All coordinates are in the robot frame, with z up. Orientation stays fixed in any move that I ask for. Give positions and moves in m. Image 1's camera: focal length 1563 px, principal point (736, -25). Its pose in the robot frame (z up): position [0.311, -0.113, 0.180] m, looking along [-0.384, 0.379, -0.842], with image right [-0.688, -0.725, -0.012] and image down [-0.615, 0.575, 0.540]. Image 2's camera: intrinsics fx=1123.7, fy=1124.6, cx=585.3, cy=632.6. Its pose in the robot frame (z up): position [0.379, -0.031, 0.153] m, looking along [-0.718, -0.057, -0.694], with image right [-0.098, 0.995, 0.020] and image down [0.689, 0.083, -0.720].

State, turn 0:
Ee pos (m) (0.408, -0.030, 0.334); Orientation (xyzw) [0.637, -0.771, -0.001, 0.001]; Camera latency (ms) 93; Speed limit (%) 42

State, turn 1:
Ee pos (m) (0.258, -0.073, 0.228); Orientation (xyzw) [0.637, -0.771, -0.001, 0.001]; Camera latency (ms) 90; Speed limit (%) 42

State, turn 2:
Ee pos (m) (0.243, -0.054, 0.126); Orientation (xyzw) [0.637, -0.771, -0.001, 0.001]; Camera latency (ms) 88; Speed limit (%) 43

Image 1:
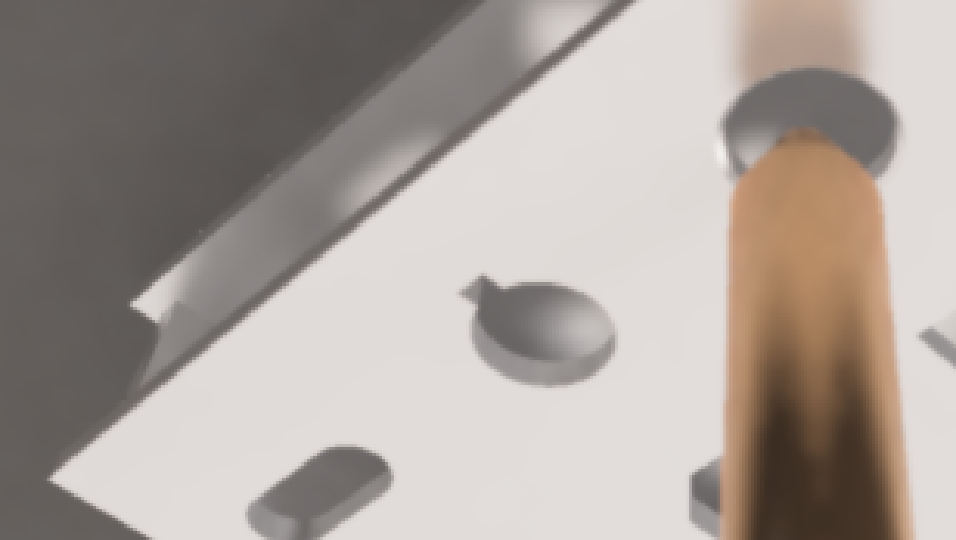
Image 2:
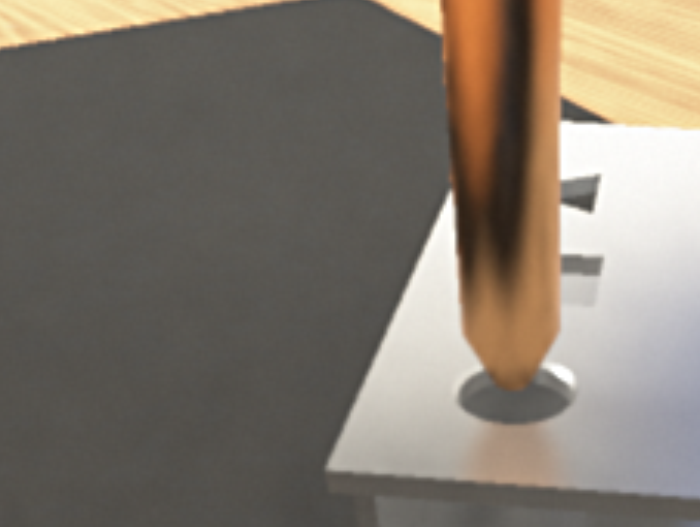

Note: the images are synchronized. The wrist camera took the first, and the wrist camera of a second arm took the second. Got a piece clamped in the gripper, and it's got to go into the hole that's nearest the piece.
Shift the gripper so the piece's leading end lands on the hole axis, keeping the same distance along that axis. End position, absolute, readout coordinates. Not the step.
(0.242, -0.054, 0.126)
